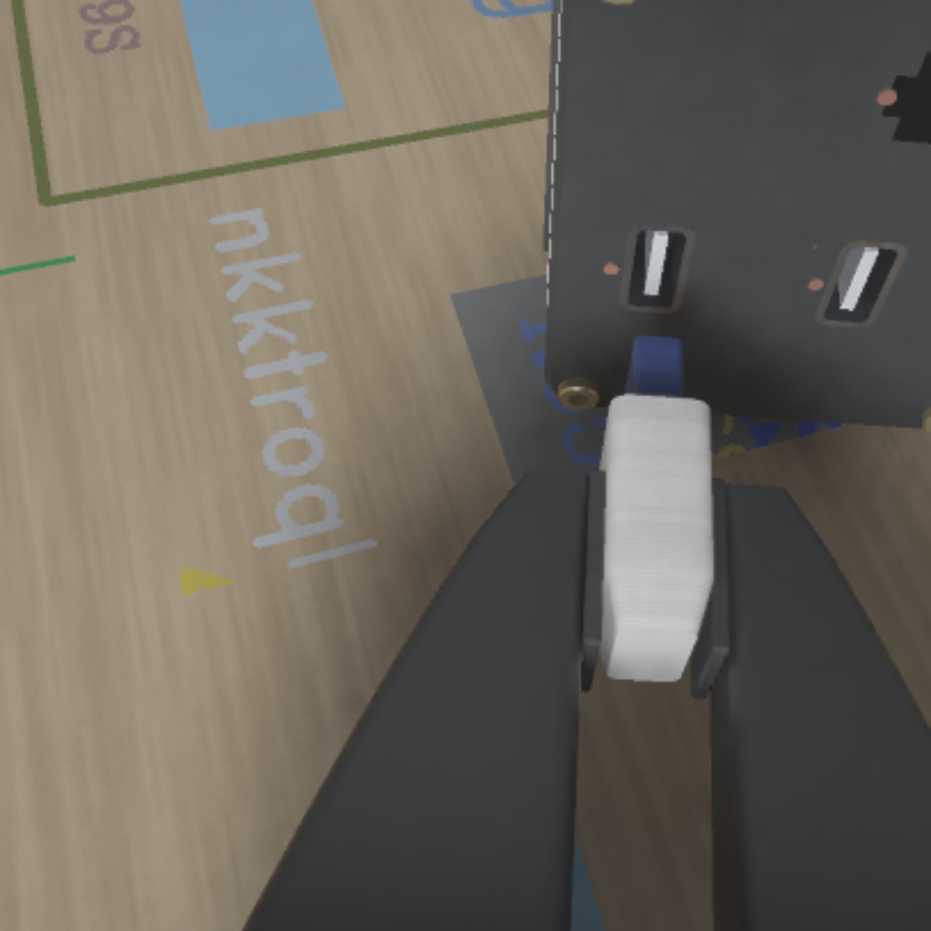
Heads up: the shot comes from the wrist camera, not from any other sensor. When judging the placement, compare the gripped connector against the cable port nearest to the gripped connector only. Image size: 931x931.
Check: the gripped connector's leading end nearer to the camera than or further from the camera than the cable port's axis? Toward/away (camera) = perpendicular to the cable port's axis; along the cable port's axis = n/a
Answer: Further
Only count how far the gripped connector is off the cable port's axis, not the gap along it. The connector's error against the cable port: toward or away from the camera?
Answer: Away
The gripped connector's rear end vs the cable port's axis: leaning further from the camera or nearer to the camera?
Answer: Nearer
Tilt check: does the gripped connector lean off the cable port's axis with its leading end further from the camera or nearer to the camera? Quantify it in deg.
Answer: Further, 1.6°
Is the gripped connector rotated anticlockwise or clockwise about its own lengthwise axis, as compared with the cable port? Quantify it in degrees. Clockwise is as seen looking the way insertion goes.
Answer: Clockwise, 0.7°
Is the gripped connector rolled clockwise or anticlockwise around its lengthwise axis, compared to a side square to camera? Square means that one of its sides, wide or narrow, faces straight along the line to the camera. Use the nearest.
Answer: Clockwise
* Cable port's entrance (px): (655, 270)
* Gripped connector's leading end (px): (651, 371)
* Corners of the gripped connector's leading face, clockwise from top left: (635, 333), (683, 337), (666, 406), (622, 403)
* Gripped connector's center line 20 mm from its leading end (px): (650, 507)
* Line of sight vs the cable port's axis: 49.4°
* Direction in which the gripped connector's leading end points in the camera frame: [0.02, -0.87, 0.49]
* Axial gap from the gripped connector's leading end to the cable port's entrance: 15.0 mm
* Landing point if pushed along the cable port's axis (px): (652, 280)
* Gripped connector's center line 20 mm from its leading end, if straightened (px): (650, 509)
